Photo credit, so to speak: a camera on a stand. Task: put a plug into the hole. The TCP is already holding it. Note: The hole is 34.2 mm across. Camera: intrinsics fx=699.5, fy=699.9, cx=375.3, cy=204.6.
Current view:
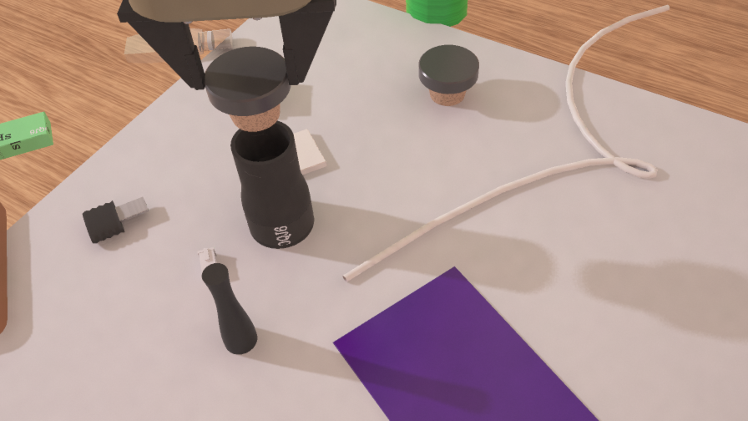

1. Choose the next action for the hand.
It's lined up and straight, so slide it straight in.

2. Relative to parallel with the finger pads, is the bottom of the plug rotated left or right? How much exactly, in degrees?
left, 0.3°

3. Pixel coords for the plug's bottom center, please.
(256, 114)

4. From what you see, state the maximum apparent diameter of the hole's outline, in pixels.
56 px

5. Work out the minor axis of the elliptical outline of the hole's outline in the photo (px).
39 px

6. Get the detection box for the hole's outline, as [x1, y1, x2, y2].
[234, 122, 289, 161]

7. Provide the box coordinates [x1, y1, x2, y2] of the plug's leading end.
[232, 98, 279, 131]

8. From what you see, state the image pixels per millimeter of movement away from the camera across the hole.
1.1

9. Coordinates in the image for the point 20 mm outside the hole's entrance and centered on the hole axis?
(256, 117)

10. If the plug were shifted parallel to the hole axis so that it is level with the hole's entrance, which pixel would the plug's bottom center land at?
(262, 141)

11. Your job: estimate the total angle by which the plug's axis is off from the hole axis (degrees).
0.2°
